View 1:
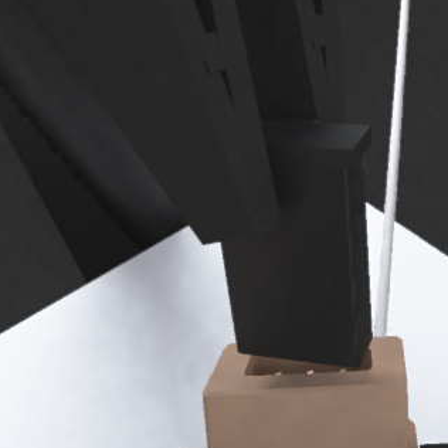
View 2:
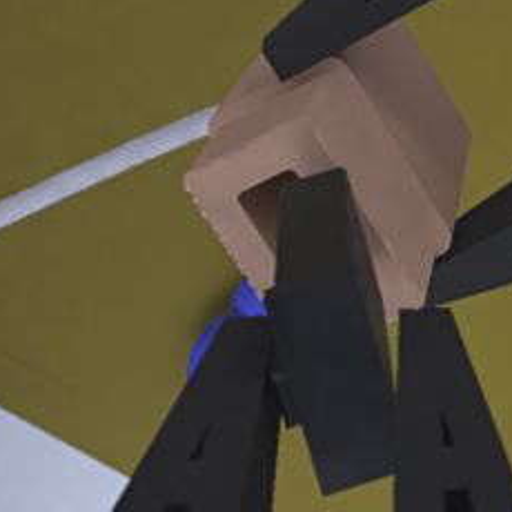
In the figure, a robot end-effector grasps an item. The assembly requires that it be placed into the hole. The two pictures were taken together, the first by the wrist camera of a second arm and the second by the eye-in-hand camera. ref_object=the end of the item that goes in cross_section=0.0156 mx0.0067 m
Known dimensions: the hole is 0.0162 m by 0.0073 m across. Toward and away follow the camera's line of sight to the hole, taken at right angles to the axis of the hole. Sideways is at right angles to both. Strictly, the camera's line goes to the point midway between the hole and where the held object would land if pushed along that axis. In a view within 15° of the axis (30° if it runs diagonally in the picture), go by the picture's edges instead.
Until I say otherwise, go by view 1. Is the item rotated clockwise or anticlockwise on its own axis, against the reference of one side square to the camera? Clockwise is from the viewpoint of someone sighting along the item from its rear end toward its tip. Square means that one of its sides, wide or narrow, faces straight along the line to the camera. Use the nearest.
clockwise
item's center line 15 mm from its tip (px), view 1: (294, 238)
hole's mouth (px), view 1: (309, 361)
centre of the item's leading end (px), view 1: (305, 345)
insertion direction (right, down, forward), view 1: [0.03, 0.98, 0.22]
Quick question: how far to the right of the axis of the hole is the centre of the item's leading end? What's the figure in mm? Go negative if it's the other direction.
-0.4
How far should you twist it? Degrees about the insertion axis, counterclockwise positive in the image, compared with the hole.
+16
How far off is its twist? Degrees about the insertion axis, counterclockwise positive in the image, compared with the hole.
-16
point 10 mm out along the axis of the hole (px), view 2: (280, 295)
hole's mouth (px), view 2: (303, 243)
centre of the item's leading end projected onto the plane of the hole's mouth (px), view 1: (307, 376)
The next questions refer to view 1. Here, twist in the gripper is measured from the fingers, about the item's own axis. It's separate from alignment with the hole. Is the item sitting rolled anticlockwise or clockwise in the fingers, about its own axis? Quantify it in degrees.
12° anticlockwise
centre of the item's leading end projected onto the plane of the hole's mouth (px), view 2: (340, 224)
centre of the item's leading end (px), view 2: (332, 244)
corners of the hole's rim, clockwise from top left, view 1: (251, 353), (371, 347), (371, 370), (242, 376)
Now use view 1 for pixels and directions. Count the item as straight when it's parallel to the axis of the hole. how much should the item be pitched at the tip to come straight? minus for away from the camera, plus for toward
+14°
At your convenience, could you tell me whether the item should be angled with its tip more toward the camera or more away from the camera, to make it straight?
Toward
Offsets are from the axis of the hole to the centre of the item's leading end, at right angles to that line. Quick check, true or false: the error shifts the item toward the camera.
True
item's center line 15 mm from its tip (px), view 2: (335, 311)
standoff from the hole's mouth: 4.1 mm
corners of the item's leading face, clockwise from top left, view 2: (279, 182), (345, 164), (384, 304), (320, 323)
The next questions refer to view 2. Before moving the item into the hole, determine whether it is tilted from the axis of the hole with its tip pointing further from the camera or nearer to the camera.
further
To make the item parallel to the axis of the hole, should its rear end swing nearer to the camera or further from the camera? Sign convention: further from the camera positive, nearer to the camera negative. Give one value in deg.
11
